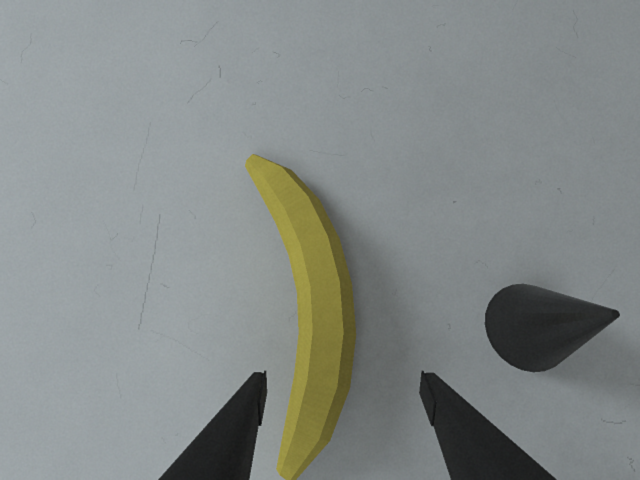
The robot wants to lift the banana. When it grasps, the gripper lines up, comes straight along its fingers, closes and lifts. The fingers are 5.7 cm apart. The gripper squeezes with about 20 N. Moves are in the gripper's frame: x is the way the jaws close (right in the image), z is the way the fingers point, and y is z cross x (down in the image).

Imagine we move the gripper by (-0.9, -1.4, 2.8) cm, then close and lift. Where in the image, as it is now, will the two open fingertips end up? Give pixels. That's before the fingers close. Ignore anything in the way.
(254, 311) and (386, 312)

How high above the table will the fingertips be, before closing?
2.6 cm

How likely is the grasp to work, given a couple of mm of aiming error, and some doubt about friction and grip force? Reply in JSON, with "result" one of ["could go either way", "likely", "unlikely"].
{"result": "unlikely"}

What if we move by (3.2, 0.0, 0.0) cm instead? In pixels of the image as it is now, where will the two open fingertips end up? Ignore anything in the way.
(354, 381) and (506, 381)

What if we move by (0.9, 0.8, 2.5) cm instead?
(295, 359) and (424, 360)

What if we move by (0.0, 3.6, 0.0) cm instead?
(270, 456) and (412, 456)

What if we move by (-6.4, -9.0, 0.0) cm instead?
(39, 127) and (231, 128)
